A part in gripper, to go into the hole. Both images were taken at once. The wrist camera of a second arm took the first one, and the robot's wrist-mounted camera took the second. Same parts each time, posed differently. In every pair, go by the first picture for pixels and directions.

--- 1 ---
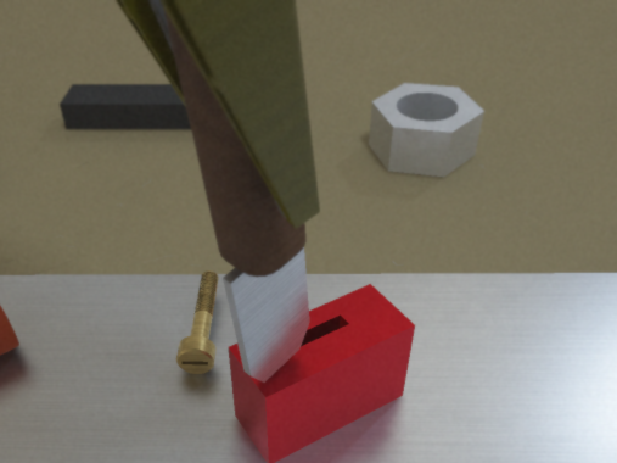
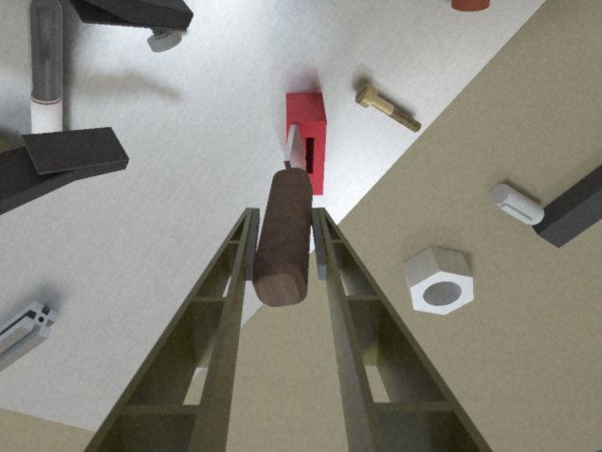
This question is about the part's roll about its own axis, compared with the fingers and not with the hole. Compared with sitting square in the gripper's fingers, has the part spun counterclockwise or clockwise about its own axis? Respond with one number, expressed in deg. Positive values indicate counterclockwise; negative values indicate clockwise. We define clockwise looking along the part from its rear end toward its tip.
+15
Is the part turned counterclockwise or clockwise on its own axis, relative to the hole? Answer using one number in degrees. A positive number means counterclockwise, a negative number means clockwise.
+15
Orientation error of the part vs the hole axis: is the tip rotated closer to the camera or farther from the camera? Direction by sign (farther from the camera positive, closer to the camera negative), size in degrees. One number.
+8
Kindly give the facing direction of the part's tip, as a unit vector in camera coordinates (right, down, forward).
[0.13, 0.62, 0.77]

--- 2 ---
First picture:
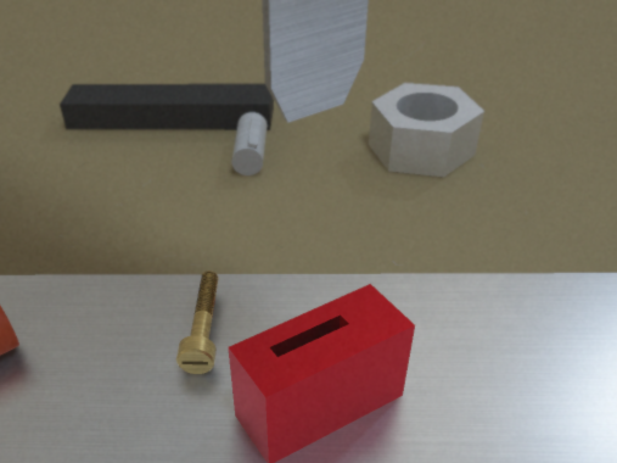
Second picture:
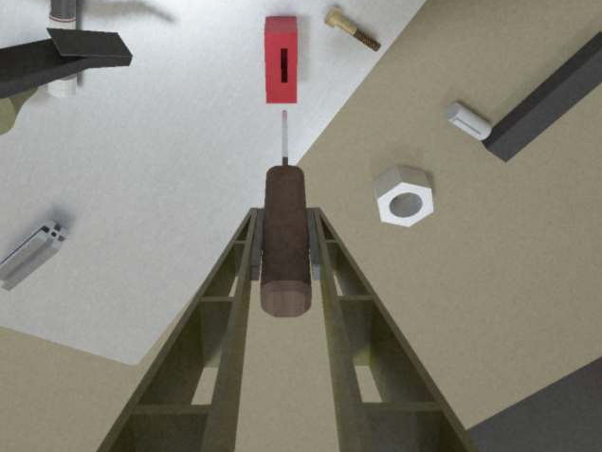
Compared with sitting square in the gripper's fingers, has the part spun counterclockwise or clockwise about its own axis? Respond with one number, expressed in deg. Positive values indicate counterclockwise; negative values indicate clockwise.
0
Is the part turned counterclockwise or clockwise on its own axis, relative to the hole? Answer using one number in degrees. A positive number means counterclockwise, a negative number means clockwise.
0
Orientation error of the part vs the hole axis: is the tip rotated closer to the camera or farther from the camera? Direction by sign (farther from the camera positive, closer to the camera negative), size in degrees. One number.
0
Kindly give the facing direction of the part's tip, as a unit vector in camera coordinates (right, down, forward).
[0.06, 0.73, 0.68]

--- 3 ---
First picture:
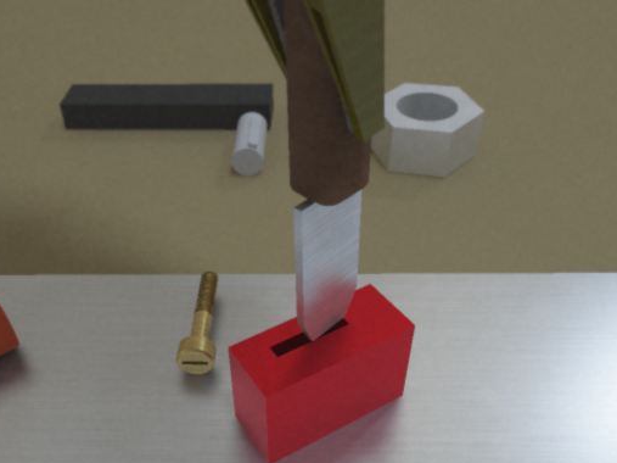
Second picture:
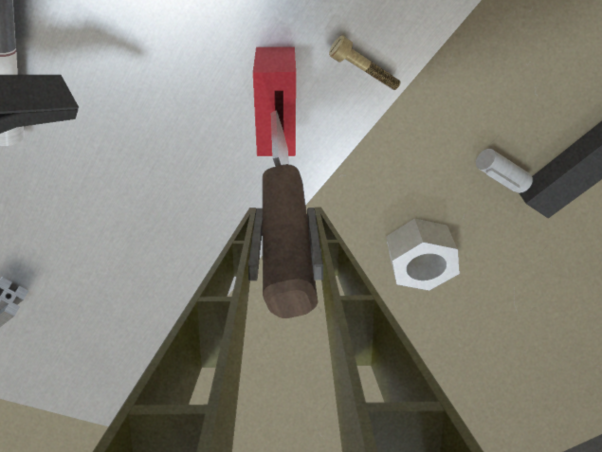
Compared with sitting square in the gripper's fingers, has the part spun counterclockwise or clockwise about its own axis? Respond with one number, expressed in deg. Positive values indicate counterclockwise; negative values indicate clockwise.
+15
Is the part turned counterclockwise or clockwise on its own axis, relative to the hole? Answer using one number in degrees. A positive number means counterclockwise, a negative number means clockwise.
+15
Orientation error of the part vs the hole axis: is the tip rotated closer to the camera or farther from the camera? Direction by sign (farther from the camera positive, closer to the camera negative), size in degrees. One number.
-2
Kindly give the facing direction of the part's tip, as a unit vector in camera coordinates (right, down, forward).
[0.08, 0.75, 0.65]

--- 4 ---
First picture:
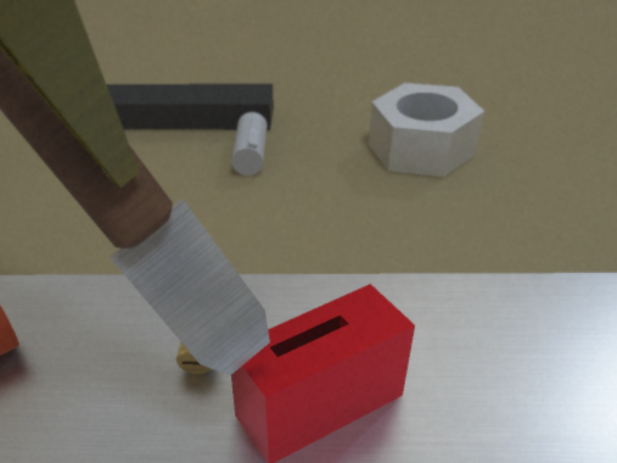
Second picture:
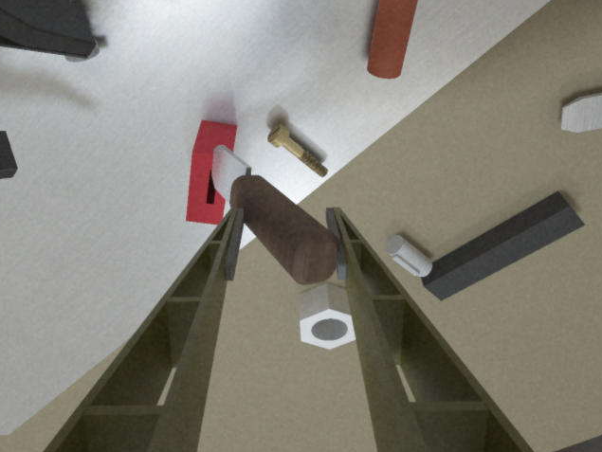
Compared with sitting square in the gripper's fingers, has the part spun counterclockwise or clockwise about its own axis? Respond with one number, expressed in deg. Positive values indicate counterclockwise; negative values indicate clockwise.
-8
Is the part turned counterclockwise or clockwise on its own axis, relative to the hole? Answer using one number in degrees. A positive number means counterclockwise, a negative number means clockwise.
-1
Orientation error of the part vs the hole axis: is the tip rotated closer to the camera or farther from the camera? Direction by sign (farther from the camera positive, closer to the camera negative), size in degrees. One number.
-10
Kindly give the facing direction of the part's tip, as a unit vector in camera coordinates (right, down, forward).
[0.54, 0.71, 0.45]
